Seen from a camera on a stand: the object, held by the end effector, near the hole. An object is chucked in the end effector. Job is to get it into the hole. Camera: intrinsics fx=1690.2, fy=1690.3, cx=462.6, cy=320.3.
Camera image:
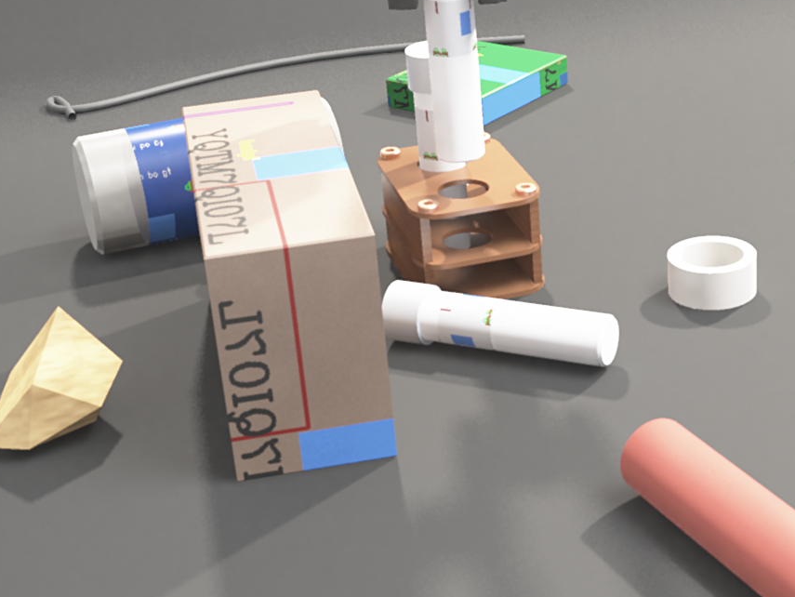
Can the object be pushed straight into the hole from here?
Yes. It's lined up and straight, so guide it straight in.

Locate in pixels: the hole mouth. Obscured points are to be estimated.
(463, 188)

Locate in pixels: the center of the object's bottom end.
(460, 155)

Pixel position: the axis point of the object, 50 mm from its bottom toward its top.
(448, 4)

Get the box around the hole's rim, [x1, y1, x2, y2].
[437, 179, 489, 199]

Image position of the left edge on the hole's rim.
(436, 190)

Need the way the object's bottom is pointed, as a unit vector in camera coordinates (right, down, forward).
[0.07, 0.90, 0.44]

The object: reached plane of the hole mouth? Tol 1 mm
no

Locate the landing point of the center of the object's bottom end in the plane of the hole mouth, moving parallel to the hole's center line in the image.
(463, 189)

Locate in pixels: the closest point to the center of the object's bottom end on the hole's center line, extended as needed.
(460, 155)

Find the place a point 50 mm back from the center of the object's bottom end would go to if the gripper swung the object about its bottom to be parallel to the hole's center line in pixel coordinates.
(449, 4)

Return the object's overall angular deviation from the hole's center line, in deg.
0°
